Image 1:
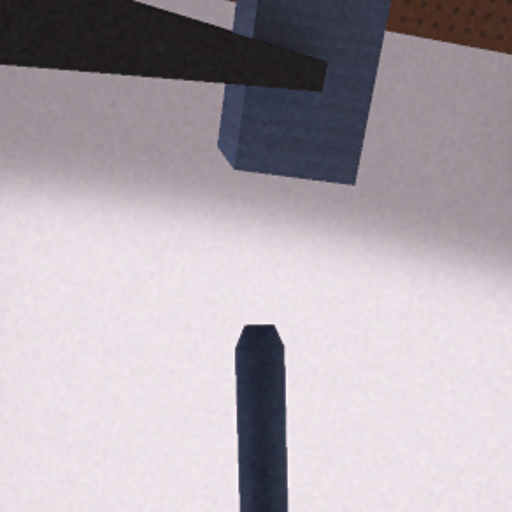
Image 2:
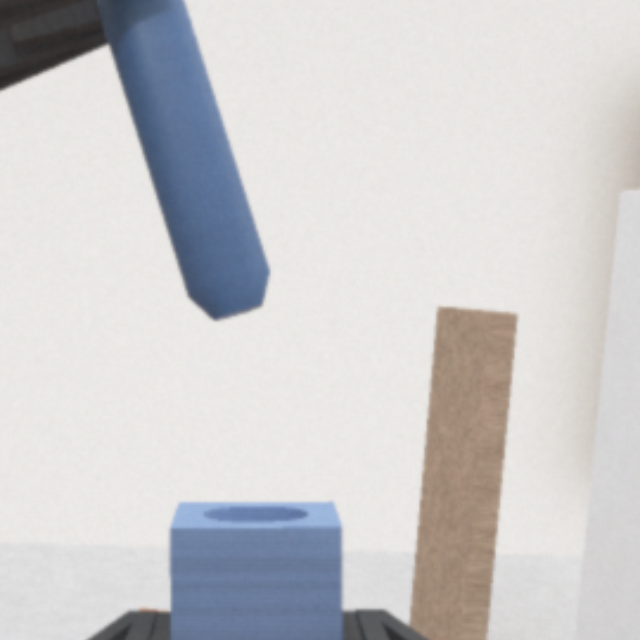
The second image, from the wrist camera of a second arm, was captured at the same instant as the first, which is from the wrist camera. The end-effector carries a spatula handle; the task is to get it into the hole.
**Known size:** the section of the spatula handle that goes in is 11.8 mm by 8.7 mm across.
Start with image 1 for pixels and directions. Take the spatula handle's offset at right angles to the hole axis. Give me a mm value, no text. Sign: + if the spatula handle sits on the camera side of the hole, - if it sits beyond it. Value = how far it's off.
2
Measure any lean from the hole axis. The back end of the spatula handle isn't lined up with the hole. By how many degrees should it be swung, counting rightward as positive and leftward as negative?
-11°
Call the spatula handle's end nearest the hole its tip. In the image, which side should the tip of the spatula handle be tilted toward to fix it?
Right
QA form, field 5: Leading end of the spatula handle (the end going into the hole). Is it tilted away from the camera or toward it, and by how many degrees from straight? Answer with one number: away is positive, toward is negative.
16°
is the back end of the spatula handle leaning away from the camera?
no
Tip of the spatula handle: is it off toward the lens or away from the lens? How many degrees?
Away from the lens, 16°
